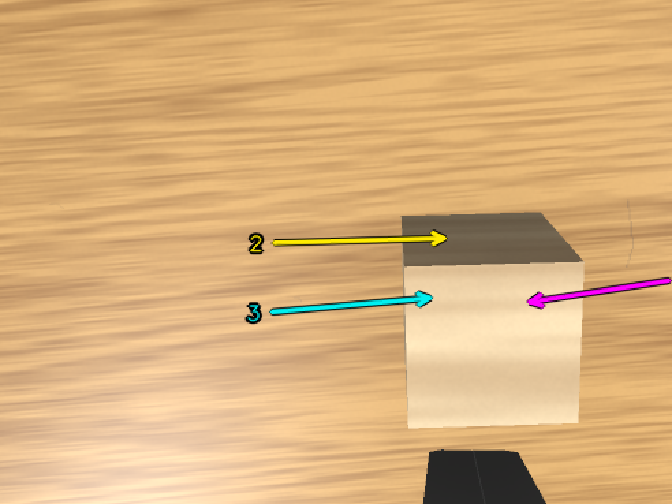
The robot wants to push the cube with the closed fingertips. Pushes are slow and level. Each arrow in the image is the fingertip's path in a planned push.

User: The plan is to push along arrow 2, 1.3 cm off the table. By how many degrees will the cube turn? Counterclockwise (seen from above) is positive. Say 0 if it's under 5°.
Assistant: -35
